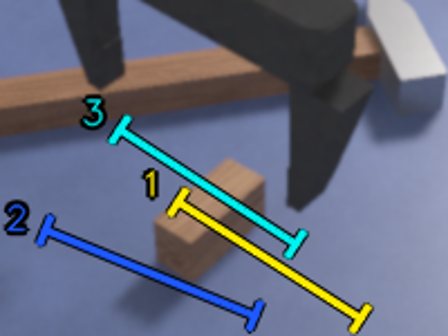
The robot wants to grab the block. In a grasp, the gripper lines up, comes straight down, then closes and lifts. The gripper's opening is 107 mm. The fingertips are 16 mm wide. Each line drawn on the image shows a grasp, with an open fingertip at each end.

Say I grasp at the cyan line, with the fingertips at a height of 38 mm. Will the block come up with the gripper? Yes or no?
No
